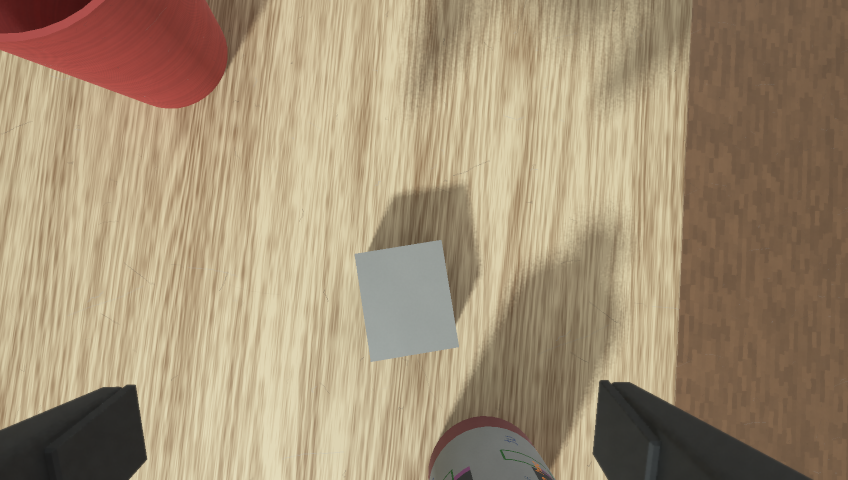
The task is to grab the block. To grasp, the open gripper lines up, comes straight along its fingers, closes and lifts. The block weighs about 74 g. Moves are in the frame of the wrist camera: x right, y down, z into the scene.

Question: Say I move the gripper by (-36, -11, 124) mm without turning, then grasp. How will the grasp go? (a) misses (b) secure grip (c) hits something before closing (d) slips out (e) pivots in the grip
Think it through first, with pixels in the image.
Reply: Open fingertips: (240, 292) and (425, 291)
Their height above the table: 19 mm
Way in: a finger hits the block at (429, 324).
Answer: c
